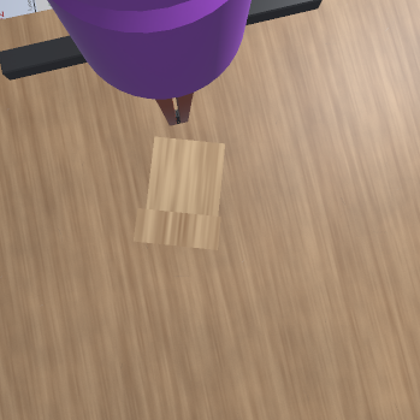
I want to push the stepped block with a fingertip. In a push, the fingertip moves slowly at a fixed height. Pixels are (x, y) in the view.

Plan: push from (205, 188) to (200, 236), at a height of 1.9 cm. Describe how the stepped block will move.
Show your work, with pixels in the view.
In the view, it goes mostly down.
The center of mass is at (181, 209).
The push's line passes right of the center of mass.
Pushing down, right of the center of mass, turns it clockwise.
Answer: It slides, and turns clockwise by about 25° (seen from above).
